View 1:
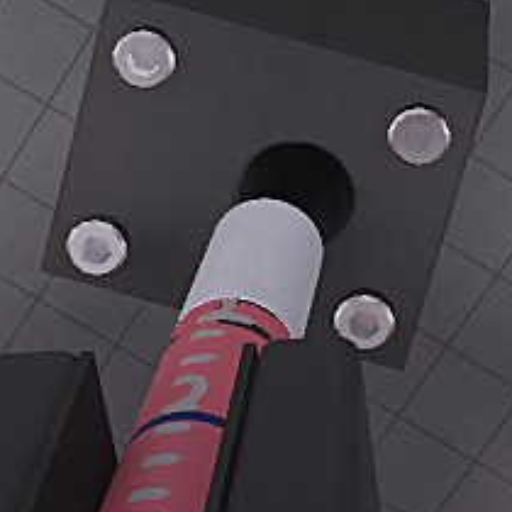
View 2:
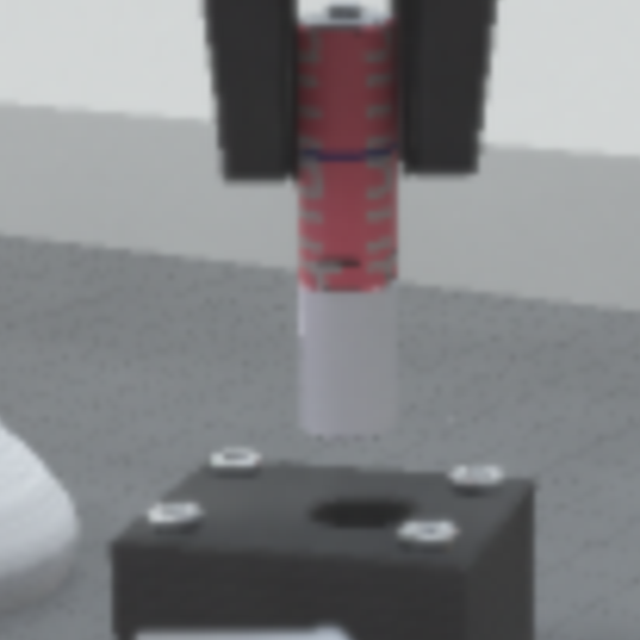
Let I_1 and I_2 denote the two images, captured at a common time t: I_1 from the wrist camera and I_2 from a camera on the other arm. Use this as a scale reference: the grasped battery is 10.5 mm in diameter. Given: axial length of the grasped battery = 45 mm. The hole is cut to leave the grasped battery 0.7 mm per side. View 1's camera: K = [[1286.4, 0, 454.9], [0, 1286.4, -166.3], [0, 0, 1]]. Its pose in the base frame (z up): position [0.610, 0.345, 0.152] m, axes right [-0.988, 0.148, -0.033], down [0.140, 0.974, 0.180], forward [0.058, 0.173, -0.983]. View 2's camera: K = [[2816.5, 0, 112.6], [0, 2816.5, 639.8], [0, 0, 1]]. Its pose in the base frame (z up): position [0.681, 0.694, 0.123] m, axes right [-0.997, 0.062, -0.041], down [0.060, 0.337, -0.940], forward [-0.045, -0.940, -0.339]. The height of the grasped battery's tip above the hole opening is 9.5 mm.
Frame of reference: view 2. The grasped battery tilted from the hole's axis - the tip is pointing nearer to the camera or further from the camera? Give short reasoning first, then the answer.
If it were straight, the grasped battery would be seen about 74° from end-on
It's seen about 72° from end-on
Its rear end leans 74 - 72 = 2° nearer to the camera, so its tip points further from the camera
Final answer: further
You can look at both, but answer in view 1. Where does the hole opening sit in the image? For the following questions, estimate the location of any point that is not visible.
(295, 199)
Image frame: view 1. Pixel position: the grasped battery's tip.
(268, 247)
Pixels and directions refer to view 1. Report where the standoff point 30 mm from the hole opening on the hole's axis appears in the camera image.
(236, 374)
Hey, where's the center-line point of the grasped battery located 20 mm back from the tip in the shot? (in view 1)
(223, 382)
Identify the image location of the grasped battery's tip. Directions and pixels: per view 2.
(350, 426)
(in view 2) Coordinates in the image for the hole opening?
(361, 510)
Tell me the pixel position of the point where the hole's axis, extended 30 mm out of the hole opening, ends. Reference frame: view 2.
(358, 239)
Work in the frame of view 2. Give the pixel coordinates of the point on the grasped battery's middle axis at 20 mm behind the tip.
(347, 246)
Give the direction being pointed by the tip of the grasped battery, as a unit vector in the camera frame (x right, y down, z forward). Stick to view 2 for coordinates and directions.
[0.05, 0.92, 0.38]
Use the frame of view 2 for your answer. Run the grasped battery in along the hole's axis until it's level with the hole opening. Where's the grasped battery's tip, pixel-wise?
(351, 510)
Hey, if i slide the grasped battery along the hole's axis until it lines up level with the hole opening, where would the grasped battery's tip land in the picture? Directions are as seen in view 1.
(284, 200)
